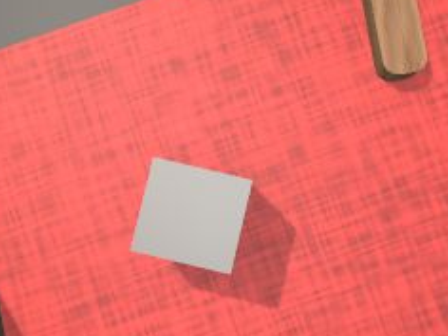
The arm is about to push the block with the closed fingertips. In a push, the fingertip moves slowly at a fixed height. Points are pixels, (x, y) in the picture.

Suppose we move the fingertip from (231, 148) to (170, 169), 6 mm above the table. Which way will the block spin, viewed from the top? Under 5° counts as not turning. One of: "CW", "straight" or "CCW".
CCW
